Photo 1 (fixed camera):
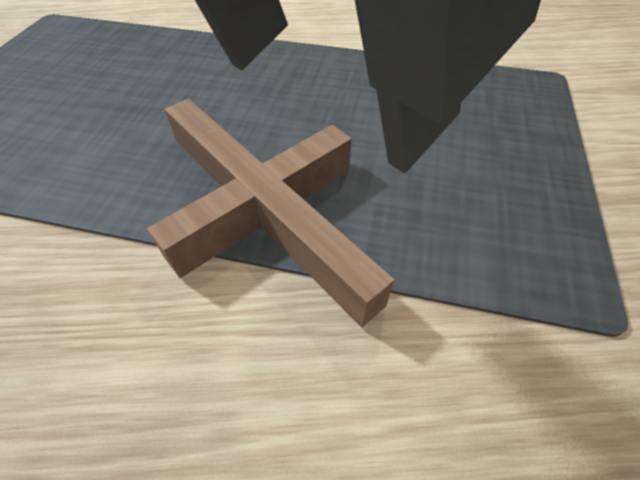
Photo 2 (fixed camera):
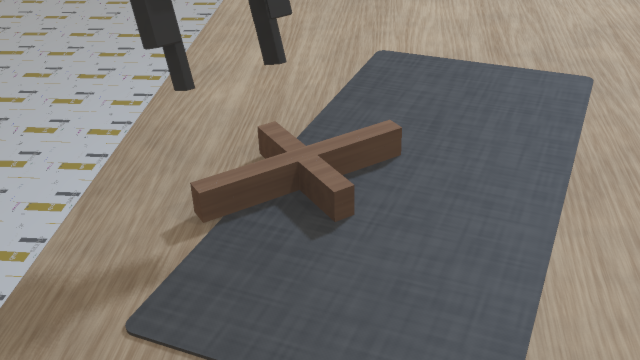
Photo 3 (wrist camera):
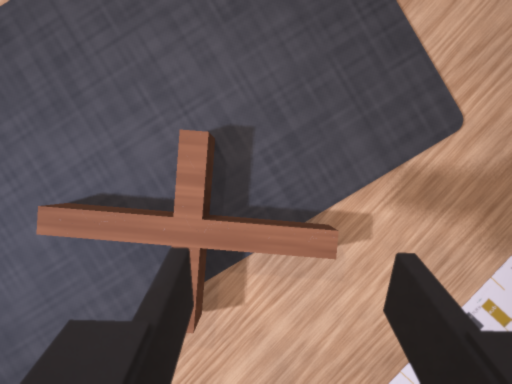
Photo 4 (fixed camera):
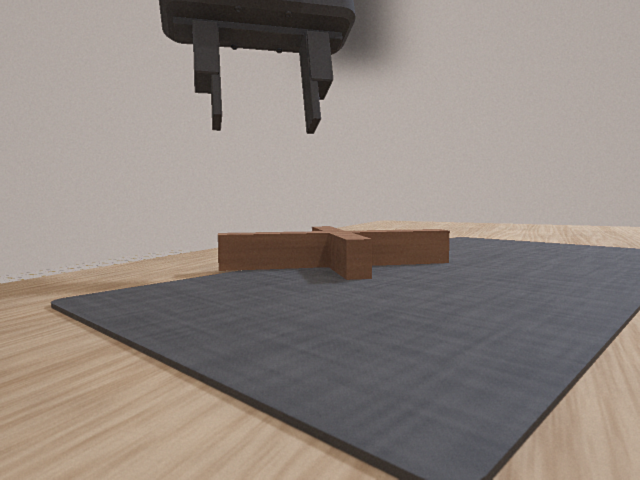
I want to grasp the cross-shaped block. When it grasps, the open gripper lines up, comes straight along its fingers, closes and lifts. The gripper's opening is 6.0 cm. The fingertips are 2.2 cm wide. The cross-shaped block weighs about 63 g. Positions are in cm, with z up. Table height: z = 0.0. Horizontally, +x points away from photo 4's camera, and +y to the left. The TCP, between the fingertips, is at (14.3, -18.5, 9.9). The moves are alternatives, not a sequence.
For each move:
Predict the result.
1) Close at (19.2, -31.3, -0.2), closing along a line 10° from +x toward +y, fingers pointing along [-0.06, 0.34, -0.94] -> A finger hits the table on the way in.
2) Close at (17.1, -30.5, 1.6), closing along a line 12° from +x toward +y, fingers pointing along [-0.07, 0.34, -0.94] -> It's held firmly, and lifts cleanly.
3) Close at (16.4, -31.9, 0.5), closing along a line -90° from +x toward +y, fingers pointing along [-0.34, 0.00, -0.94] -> A finger hits the cross-shaped block on the way in.
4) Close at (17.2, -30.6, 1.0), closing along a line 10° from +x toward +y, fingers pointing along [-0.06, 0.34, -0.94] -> It's held firmly, and lifts cleanly.
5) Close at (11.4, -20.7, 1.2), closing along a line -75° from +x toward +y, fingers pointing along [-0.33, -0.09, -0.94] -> A finger hits the cross-shaped block on the way in.
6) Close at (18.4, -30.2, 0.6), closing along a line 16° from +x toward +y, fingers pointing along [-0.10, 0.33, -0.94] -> It's held firmly, and lifts cleanly.
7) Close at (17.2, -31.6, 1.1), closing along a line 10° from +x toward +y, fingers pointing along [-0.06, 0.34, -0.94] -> It's held firmly, and lifts cleanly.
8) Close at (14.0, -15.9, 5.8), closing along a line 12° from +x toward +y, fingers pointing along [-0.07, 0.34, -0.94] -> The fingers miss it, and close on air.
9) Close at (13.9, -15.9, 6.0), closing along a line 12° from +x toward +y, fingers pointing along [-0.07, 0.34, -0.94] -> The fingers miss it, and close on air.
